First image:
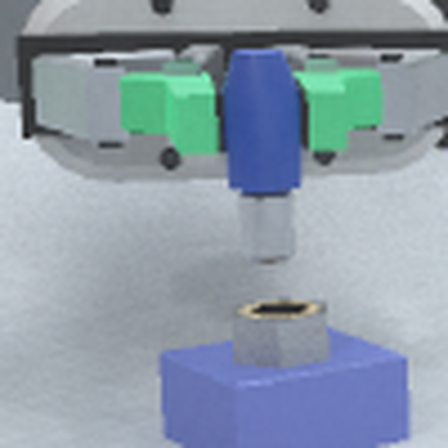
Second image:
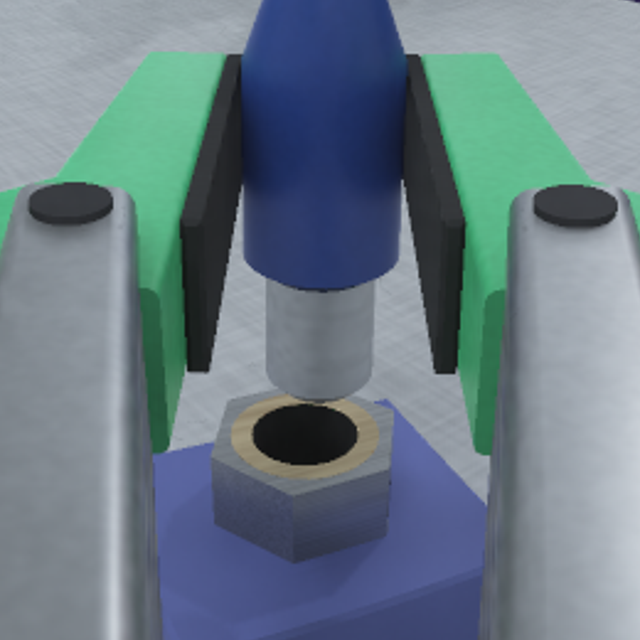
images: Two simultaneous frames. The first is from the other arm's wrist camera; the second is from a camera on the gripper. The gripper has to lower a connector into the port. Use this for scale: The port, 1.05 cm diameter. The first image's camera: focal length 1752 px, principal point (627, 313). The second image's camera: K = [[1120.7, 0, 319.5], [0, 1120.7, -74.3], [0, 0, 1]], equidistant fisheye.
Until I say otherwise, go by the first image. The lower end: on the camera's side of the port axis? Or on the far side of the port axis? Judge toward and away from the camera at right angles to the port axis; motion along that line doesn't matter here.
far side
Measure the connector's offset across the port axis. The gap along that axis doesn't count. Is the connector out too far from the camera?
Yes
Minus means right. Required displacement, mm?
-1.5 mm
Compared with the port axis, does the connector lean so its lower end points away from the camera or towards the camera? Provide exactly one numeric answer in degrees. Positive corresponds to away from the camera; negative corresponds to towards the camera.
+1
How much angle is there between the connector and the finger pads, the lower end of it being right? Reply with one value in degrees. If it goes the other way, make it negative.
+1
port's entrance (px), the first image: (280, 309)
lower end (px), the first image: (269, 259)
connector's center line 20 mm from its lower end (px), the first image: (263, 153)
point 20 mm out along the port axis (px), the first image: (275, 203)
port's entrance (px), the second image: (304, 434)
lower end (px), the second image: (318, 382)
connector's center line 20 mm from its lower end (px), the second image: (322, 189)
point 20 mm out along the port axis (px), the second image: (304, 260)
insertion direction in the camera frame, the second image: [0.00, 0.98, 0.19]
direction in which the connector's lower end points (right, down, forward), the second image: [-0.01, 0.98, 0.18]
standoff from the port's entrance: 8.8 mm
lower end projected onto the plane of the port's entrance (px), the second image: (318, 455)
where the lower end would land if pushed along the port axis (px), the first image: (271, 305)
